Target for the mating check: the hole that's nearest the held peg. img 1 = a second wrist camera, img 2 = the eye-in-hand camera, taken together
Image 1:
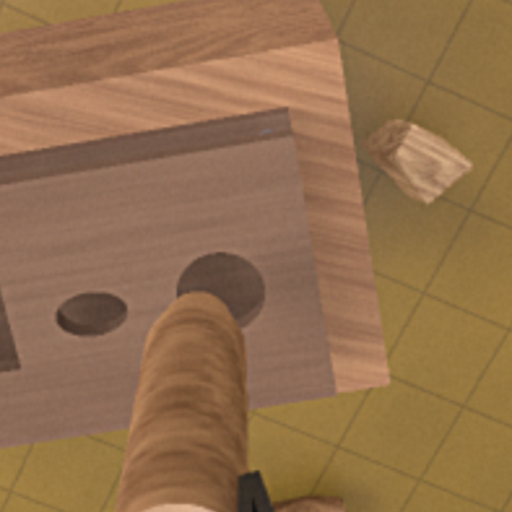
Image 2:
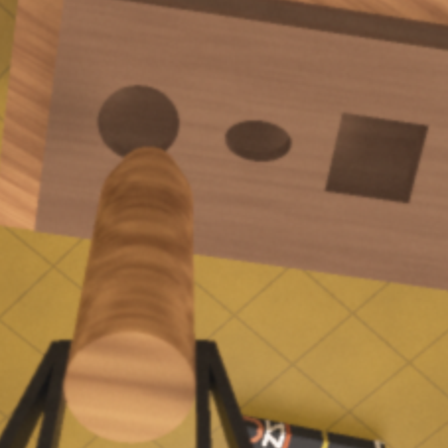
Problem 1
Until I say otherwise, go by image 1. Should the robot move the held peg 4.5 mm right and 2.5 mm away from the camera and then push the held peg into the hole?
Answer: Yes. It's already straight, so go ahead.
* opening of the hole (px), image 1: x=221, y=293
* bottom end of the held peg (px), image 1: x=198, y=321
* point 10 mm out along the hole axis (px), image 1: x=220, y=314
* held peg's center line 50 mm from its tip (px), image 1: x=185, y=476
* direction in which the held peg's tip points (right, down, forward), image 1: [0.00, -0.28, 0.96]
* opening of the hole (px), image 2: x=138, y=123
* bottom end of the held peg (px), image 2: x=148, y=174
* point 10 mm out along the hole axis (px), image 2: x=136, y=141
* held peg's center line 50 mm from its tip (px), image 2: x=136, y=310
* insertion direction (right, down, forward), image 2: [0.00, -0.28, 0.96]
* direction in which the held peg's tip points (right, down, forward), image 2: [0.00, -0.28, 0.96]
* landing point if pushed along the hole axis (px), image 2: x=151, y=138
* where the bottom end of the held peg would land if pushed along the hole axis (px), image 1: x=201, y=282
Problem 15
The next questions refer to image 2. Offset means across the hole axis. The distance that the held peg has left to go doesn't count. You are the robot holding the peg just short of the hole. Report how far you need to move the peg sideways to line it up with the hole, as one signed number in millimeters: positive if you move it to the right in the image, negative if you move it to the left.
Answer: -3.6 mm
